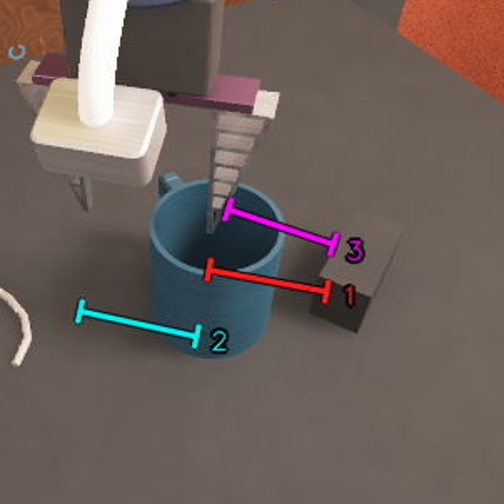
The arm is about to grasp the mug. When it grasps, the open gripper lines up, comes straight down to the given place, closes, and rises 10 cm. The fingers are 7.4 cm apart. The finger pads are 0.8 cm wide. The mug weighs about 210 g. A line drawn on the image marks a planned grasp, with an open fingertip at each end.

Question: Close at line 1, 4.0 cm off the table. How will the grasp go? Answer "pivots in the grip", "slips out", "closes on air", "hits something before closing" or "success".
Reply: success
